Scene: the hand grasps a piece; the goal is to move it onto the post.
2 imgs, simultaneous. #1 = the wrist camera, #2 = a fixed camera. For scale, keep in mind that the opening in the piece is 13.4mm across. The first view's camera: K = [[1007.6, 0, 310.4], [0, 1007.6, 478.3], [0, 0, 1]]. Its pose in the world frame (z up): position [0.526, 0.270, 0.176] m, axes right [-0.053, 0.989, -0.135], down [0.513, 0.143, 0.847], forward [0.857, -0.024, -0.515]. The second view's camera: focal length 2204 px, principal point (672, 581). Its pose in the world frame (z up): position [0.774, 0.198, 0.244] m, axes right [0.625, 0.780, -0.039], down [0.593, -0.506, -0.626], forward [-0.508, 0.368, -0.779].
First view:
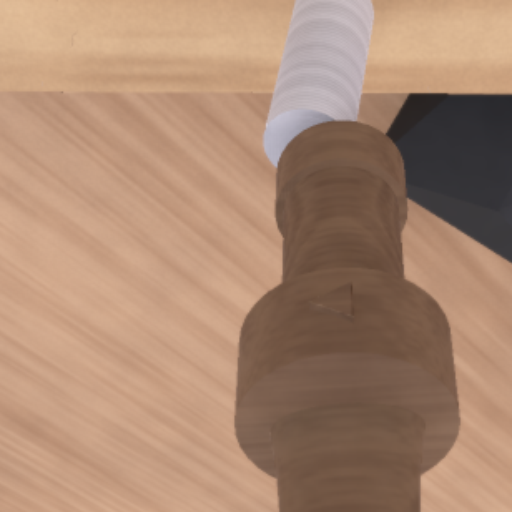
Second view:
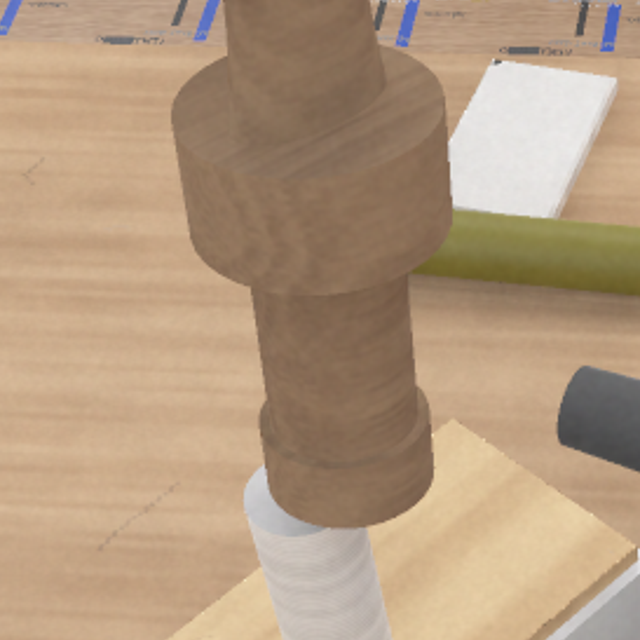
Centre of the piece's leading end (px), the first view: (340, 174)
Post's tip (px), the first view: (307, 146)
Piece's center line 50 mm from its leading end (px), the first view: (348, 460)
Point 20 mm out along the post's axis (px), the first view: (285, 251)
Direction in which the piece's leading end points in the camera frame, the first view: [0.00, -0.81, 0.58]
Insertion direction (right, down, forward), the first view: [0.13, -0.85, 0.51]
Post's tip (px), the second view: (300, 492)
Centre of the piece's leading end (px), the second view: (351, 476)
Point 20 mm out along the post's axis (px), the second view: (266, 363)
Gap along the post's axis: 1 mm
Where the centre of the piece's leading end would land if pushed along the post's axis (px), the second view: (353, 485)
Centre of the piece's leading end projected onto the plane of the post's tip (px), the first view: (341, 167)
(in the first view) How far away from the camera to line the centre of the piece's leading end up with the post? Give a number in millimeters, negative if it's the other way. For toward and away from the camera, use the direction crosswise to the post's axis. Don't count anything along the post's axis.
-2
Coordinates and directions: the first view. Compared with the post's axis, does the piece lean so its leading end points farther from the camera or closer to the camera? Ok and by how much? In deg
Farther, 5.4°
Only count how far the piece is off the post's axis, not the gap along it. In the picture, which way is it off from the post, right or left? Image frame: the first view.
right
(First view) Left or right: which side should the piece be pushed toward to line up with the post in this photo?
left
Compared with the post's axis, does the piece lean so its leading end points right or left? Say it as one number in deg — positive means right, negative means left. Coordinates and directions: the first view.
-7.1
